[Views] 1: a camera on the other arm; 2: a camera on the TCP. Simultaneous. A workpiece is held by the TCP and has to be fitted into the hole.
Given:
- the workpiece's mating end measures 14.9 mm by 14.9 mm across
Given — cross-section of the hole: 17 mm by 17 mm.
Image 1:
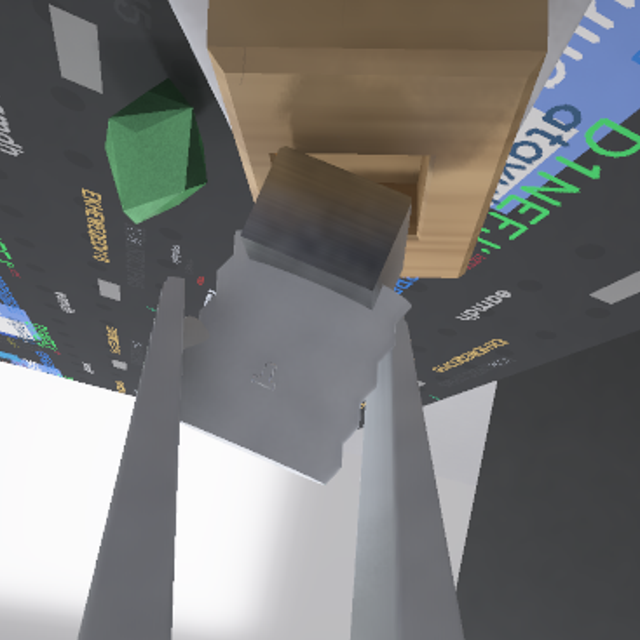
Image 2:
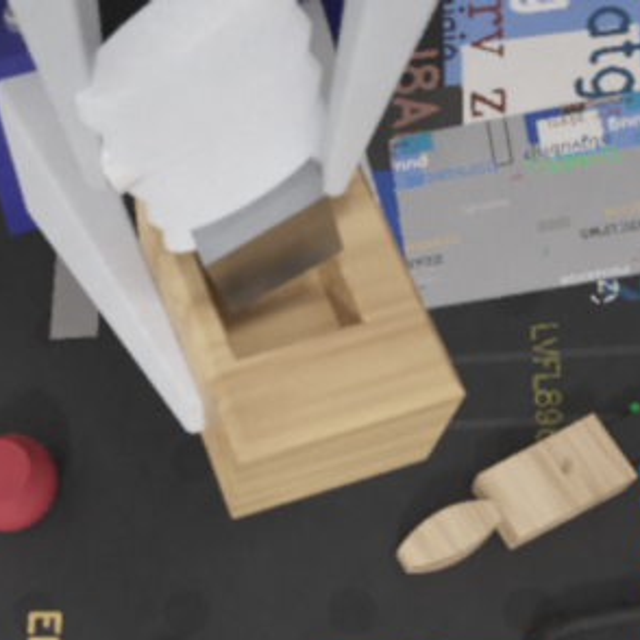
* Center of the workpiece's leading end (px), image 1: [350, 209]
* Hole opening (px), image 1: [353, 202]
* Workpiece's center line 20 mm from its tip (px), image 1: [280, 366]
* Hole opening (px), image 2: [278, 282]
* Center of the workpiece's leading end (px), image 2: [267, 235]
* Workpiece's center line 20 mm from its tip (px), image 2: [213, 114]
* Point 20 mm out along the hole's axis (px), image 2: [297, 144]
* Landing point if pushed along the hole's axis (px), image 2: [265, 255]
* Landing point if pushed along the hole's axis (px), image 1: [350, 180]

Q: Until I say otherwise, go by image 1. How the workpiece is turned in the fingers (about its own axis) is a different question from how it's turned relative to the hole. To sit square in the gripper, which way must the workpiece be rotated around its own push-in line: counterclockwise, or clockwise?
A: It must be rotated clockwise, by 22 degrees.

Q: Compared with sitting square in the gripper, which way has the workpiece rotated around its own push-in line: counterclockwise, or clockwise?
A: It has rotated counterclockwise, by 22 degrees.

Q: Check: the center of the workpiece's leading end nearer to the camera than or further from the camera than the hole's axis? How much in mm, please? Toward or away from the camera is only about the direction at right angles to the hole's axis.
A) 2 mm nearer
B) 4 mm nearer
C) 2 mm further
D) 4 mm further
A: B

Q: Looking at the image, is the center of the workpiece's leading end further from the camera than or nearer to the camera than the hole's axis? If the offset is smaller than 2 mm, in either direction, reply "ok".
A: Nearer

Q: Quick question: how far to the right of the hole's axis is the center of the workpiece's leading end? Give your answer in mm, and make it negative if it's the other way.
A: 0

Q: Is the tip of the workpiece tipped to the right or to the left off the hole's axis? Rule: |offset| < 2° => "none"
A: Right

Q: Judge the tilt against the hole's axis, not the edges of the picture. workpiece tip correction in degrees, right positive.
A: -22
